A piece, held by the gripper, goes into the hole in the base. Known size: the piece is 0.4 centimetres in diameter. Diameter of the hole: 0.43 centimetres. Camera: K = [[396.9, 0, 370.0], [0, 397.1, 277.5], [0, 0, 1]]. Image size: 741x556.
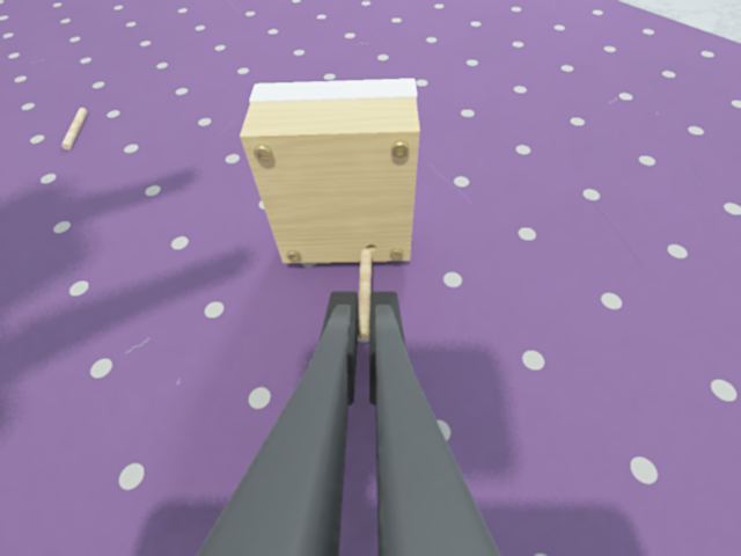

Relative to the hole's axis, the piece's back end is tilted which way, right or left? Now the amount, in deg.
Left, 1 deg
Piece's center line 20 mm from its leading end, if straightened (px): [365, 295]
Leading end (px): [366, 252]
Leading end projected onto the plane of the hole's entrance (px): [366, 247]
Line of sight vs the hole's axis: 49 deg
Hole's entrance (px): [371, 248]
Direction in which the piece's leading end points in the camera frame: [0.02, -0.80, 0.60]

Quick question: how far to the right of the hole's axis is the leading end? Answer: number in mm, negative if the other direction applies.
-2.0

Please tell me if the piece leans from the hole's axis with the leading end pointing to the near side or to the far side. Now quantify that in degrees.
0 deg
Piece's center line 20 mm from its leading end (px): [364, 295]
